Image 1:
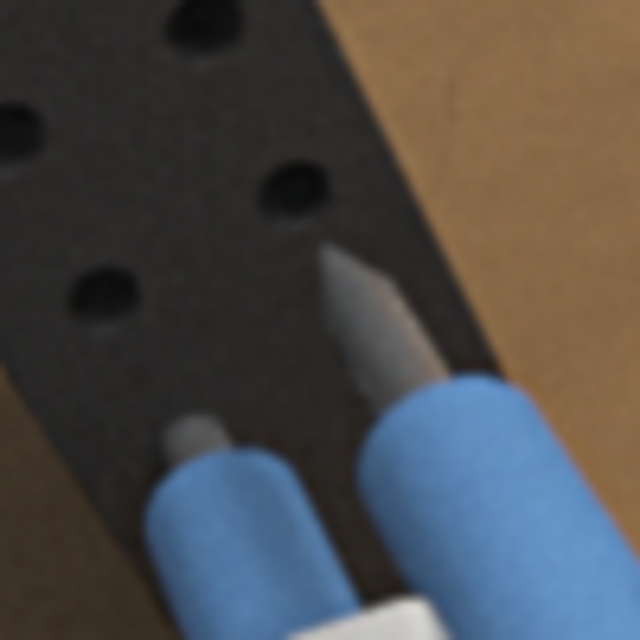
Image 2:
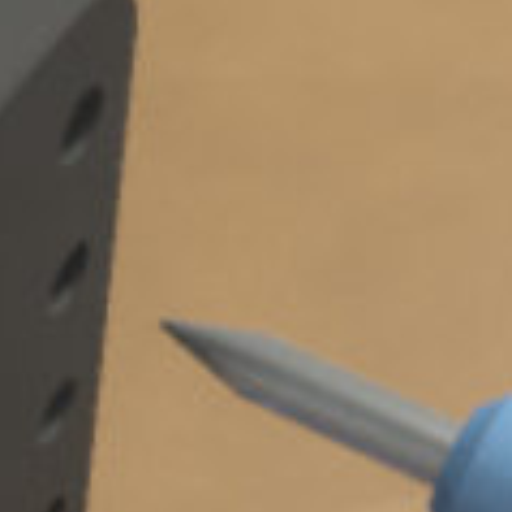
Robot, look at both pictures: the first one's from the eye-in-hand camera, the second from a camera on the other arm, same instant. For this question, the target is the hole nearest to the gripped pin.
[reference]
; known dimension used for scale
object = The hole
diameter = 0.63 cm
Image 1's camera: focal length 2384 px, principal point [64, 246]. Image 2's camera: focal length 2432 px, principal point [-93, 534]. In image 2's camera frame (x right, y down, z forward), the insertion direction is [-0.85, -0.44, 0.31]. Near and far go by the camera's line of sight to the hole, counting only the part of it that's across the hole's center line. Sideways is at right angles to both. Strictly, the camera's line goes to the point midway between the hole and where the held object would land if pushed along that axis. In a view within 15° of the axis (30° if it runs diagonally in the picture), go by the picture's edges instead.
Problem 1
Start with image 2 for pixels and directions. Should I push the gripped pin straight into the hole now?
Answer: Yes. It's lined up and straight, so slide it straight in.
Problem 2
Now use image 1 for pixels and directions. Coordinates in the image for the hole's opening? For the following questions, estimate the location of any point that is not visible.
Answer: [294, 195]
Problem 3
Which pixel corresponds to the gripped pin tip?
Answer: [325, 250]
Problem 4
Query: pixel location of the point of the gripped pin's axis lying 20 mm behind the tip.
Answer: [415, 399]
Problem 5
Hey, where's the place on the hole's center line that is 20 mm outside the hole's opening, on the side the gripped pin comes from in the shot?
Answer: [376, 333]
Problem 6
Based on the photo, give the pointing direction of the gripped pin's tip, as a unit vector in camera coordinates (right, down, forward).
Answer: [-0.21, -0.50, 0.84]
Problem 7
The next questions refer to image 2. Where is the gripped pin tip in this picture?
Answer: [162, 322]
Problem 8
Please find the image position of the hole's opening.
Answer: [68, 278]
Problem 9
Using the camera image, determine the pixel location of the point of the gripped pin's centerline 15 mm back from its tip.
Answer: [334, 402]
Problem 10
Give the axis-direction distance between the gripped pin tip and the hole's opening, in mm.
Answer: 9
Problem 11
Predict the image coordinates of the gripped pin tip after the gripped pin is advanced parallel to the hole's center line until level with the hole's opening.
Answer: [68, 277]
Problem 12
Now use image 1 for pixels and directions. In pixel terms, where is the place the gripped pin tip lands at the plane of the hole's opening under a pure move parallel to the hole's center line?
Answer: [292, 194]
